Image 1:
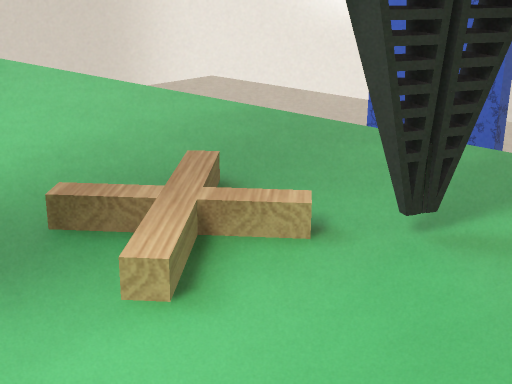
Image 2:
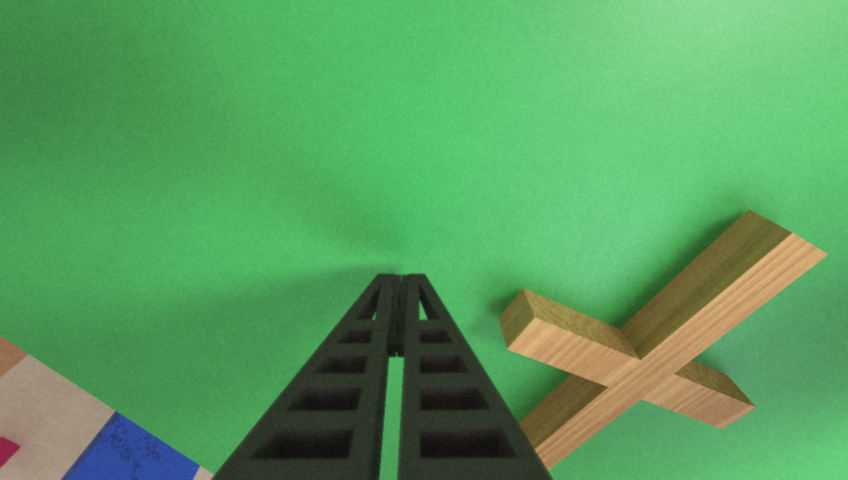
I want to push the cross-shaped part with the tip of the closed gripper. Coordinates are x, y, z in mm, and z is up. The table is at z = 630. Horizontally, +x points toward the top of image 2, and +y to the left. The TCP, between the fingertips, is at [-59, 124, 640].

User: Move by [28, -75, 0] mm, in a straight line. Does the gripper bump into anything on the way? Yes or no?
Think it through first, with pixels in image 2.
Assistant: Path of the gripper's tip: [401, 279] to [672, 195]
Height above the table: 10 mm to 10 mm
Nothing is in the way.
Answer: No
